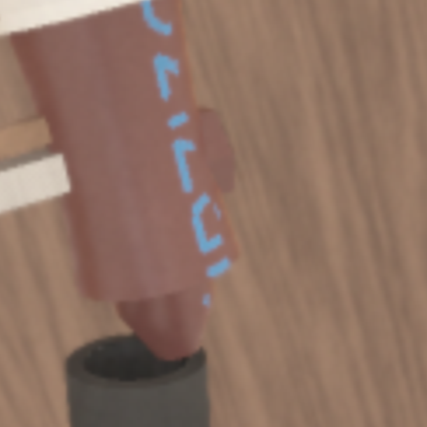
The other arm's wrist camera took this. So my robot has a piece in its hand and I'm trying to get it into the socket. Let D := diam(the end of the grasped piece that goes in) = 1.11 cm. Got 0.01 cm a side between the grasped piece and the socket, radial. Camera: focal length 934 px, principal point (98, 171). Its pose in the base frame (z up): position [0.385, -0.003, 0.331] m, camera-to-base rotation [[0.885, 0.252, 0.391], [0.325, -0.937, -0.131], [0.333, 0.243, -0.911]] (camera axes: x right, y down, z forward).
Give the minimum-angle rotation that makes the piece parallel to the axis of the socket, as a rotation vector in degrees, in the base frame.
[3, 0, -10]
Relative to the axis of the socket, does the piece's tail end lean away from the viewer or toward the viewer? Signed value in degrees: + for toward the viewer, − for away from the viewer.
+1
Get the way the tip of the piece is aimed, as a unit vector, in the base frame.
[0.54, -0.83, 0.13]
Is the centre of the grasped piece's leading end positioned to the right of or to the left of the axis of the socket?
Right
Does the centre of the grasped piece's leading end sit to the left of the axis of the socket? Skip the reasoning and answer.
No
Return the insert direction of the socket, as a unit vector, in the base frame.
[0.39, -0.92, 0.09]
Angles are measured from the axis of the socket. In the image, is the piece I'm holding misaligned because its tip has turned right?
Yes
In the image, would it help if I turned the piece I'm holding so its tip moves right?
No
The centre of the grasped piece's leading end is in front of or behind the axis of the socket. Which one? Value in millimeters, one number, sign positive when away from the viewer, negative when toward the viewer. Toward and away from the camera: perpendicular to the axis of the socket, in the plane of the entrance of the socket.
+0.7
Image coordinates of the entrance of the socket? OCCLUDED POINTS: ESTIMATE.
(135, 358)
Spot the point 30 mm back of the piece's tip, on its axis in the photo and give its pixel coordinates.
(111, 85)
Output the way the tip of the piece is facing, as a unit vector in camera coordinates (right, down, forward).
[0.25, 0.95, 0.20]
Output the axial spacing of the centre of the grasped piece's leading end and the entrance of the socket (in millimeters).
0.5 mm
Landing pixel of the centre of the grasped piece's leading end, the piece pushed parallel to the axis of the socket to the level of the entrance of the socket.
(178, 354)
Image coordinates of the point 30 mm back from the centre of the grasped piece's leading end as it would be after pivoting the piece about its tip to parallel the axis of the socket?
(161, 76)
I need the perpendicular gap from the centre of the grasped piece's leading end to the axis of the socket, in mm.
4.8 mm
